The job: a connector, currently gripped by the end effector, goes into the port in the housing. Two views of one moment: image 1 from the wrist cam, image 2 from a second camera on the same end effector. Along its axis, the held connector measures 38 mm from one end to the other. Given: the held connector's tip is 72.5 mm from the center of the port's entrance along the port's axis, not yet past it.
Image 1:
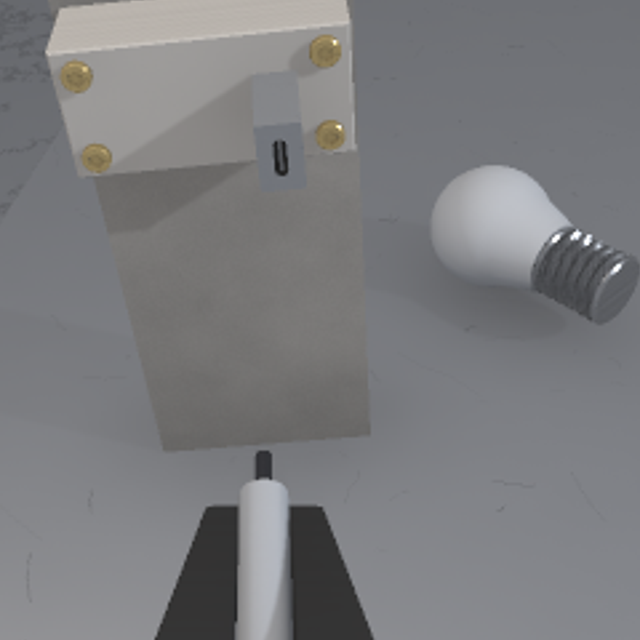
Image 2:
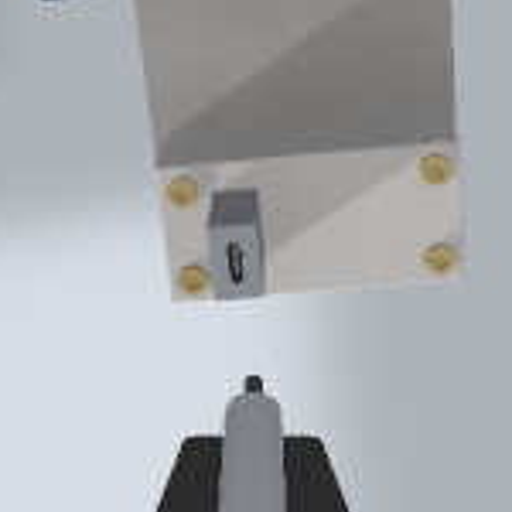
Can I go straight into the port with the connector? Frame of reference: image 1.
Not yet. Turn the connector 6 degrees counterclockwise, as seen from its back end. Shift the connector 5.1 mm right and 9.4 mm to the near side. Then slide it straight in.

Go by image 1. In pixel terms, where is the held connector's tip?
(263, 467)

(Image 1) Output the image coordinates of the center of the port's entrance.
(280, 158)

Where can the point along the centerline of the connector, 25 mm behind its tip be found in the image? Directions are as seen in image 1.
(264, 609)

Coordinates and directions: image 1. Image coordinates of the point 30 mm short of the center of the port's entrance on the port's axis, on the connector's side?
(286, 248)

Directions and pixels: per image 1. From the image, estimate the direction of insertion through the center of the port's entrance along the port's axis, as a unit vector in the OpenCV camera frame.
[-0.02, -0.67, 0.74]

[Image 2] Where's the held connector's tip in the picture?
(253, 401)

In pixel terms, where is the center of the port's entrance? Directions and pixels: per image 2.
(235, 262)

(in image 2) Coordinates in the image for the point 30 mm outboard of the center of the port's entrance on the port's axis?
(229, 329)

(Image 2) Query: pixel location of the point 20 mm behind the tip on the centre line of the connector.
(252, 491)

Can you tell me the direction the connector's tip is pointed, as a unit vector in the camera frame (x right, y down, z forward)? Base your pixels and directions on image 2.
[0.01, -0.38, 0.93]

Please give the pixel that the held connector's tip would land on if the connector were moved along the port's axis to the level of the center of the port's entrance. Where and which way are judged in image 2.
(260, 216)

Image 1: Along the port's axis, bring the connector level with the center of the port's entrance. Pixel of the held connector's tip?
(257, 198)
